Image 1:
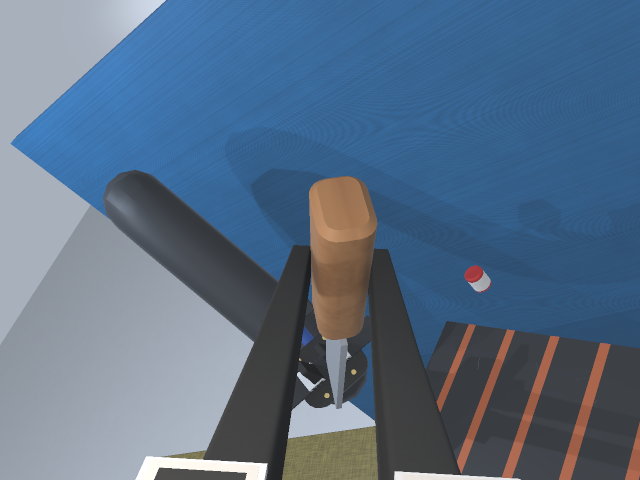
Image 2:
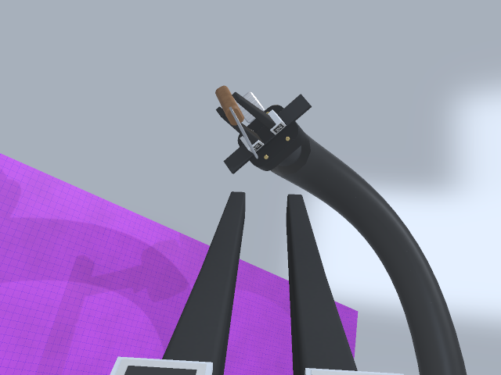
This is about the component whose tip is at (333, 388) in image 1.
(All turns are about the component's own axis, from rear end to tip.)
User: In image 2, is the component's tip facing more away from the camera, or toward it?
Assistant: toward

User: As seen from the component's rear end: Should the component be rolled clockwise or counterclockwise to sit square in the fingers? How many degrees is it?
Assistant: 14 degrees clockwise

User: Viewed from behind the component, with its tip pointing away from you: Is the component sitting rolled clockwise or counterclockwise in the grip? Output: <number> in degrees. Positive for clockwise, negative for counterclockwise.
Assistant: -14
